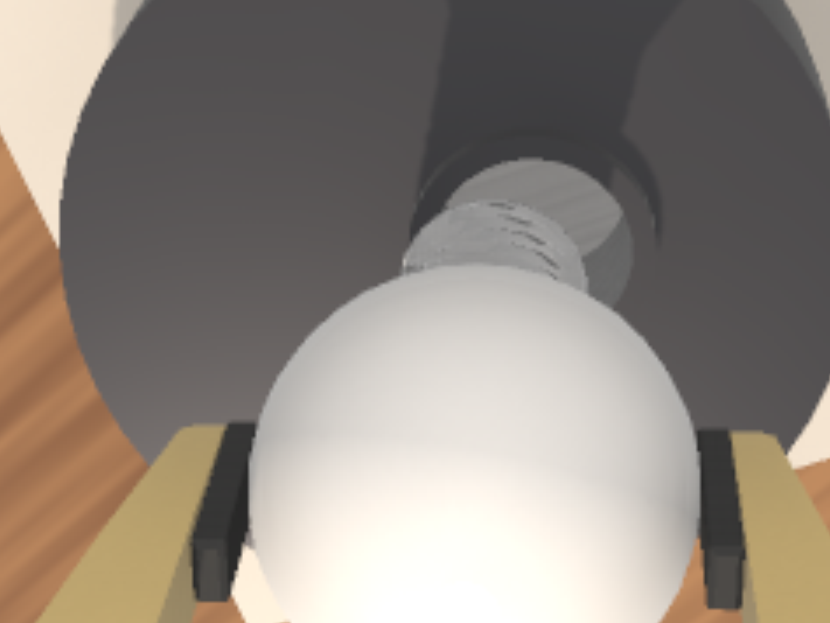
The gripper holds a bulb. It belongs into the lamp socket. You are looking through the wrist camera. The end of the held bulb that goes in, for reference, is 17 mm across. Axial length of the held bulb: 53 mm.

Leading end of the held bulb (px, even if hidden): [493, 282]
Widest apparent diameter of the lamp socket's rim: 200 px
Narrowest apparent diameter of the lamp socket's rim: 183 px
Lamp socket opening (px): [532, 253]
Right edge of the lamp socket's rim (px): [632, 260]
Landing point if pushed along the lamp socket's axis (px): [494, 273]
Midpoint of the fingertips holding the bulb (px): [478, 452]
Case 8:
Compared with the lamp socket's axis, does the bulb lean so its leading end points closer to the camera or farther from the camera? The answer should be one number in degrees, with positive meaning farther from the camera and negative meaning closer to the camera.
0
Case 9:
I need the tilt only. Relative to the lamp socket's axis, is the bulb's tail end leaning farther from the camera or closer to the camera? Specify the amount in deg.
0°
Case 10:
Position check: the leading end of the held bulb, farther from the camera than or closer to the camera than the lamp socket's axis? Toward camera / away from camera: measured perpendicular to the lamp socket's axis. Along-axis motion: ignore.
Farther
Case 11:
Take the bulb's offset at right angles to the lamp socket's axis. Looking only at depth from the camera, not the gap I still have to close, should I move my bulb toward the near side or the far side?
Toward the near side.
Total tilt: 0°
